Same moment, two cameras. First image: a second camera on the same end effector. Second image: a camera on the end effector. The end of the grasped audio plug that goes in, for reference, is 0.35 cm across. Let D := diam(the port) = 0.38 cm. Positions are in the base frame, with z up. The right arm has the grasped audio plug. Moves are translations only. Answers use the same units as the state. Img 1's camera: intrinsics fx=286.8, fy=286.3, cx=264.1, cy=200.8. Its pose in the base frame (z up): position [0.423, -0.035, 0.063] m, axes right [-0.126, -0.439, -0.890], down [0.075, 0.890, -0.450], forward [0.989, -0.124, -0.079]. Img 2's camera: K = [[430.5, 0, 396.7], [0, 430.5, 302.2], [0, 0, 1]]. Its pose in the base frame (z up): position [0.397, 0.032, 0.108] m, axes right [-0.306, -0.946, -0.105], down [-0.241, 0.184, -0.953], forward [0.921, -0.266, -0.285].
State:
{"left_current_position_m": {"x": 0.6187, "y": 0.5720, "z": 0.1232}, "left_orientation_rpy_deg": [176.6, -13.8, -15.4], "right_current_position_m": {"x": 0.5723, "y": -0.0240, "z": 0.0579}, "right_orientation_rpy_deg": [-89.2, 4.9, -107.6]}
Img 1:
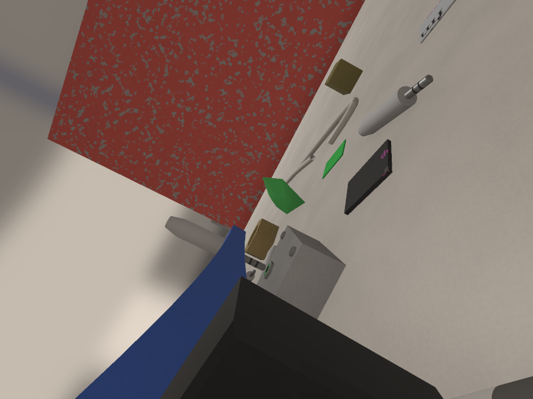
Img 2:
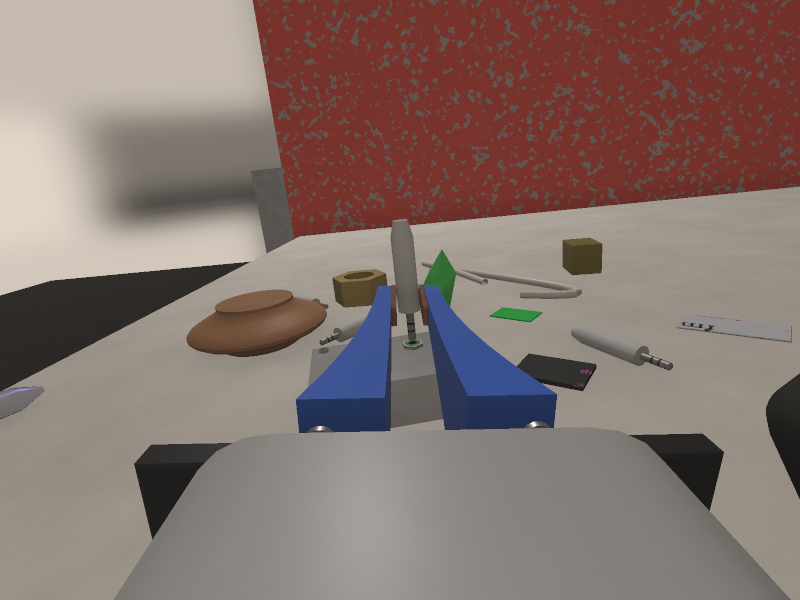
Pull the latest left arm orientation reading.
[176.6, -13.8, -15.4]

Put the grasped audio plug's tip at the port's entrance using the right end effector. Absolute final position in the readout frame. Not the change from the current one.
{"x": 0.5723, "y": -0.0240, "z": 0.0565}
